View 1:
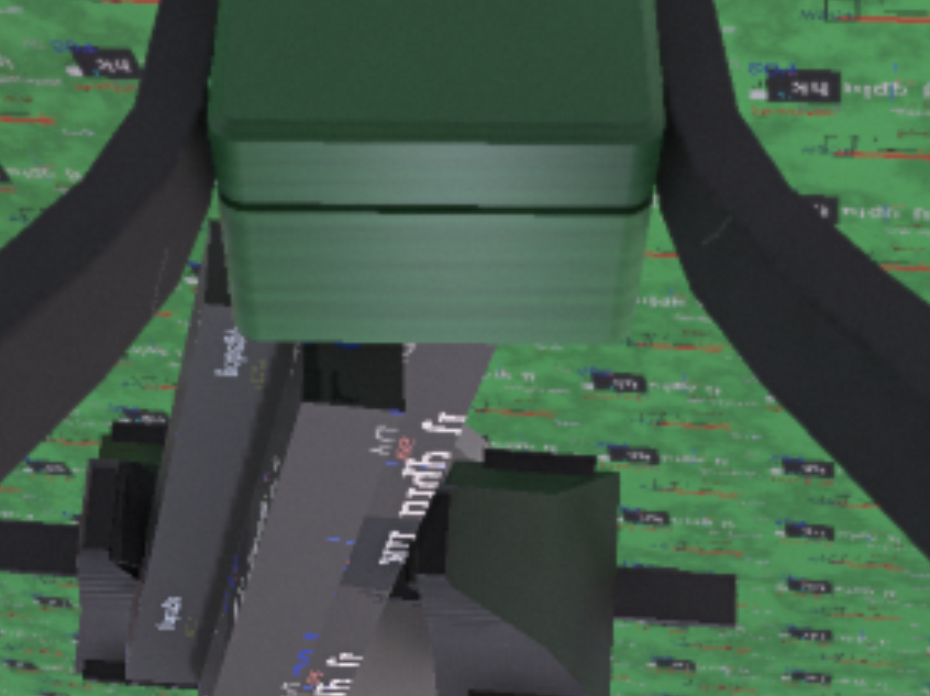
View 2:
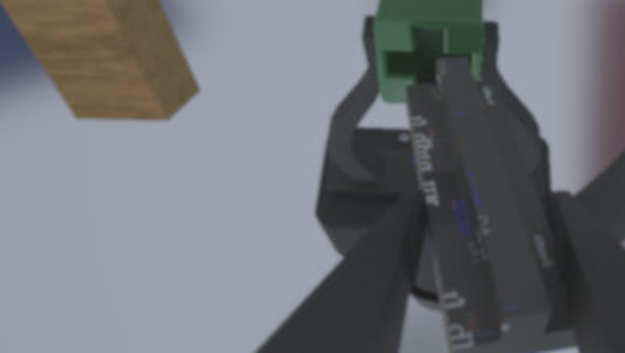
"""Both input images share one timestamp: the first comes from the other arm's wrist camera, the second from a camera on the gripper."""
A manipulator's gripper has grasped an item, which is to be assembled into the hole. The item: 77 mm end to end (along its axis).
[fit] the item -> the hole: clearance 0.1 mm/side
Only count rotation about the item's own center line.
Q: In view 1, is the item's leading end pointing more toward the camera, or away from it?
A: toward

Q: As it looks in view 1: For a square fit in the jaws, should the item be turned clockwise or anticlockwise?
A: clockwise
